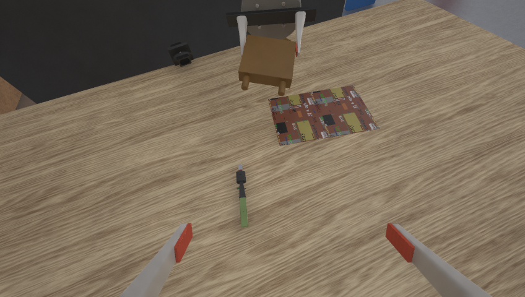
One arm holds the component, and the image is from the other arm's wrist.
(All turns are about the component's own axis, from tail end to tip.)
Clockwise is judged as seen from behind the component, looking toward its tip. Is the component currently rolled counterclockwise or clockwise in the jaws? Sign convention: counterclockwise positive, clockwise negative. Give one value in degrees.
+9
